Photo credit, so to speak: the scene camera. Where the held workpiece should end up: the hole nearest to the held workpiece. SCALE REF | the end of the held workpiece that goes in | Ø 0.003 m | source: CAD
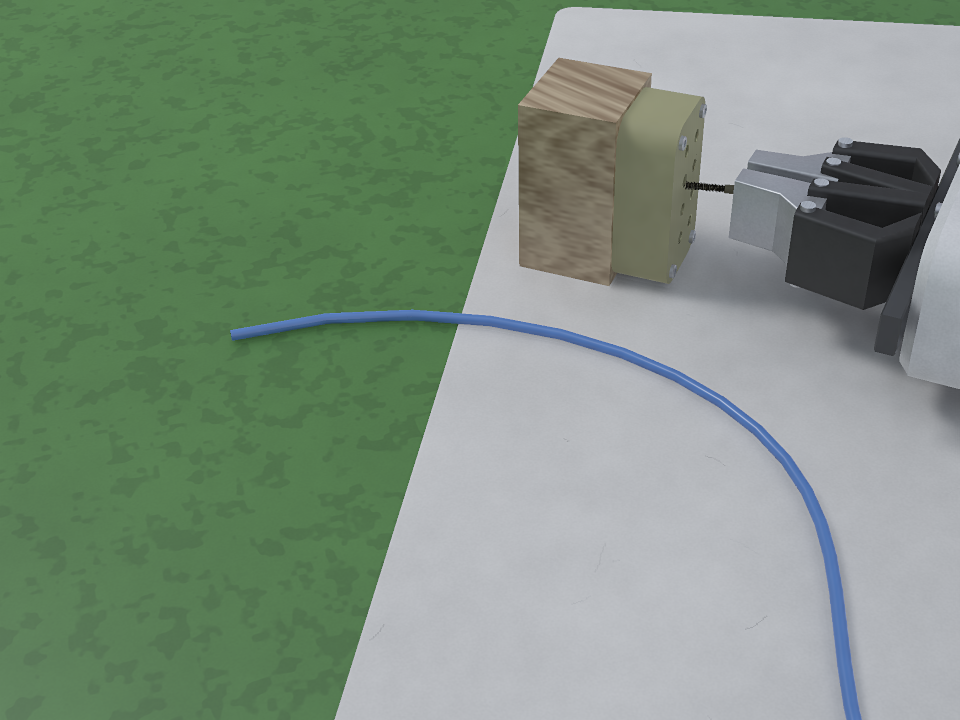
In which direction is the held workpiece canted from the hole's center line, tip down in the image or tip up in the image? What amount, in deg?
5° down
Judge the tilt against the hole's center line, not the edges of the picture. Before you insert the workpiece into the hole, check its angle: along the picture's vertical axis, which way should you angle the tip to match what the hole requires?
Up
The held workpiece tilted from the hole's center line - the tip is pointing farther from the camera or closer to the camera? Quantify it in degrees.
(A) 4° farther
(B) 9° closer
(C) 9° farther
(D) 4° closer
B
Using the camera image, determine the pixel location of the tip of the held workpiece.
(685, 185)
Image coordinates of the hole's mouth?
(684, 180)
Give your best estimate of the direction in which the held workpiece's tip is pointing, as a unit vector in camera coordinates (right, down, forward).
[-0.98, -0.12, 0.18]
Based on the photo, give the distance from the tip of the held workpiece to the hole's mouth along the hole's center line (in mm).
0
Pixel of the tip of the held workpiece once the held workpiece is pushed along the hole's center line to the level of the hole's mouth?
(684, 184)
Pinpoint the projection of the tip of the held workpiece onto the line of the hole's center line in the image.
(685, 181)
